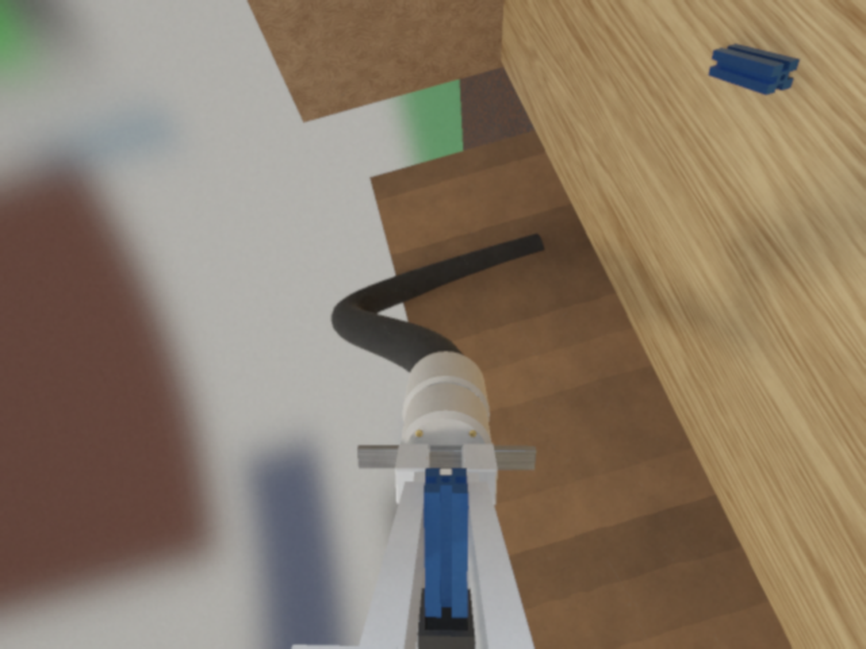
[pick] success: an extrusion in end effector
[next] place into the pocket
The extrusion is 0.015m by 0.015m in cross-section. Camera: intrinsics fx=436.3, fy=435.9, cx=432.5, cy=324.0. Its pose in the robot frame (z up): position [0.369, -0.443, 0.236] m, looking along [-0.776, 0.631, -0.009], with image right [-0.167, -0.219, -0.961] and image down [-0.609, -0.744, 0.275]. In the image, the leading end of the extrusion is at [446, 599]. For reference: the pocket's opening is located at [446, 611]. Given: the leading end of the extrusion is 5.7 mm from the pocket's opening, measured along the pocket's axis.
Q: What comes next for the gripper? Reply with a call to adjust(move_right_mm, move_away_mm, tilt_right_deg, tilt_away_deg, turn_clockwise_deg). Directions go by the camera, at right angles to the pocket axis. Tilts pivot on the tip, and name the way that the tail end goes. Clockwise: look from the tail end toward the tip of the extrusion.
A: adjust(0.0, 0.3, 0, 0, 0)
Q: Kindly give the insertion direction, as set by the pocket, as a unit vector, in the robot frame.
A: [-0.78, -0.57, 0.26]
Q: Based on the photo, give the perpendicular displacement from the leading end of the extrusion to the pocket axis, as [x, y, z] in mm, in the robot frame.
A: [-0.2, 0.2, 0.0]
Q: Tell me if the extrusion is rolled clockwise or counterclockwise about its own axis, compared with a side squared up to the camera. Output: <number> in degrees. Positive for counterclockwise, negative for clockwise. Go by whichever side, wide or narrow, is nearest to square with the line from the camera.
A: -0.1
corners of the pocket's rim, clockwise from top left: [426, 593], [466, 593], [468, 630], [424, 629]
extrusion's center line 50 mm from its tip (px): [445, 480]
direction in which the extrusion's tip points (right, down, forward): [0.01, 0.97, 0.24]
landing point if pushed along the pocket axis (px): [446, 611]
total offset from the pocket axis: 0.3 mm
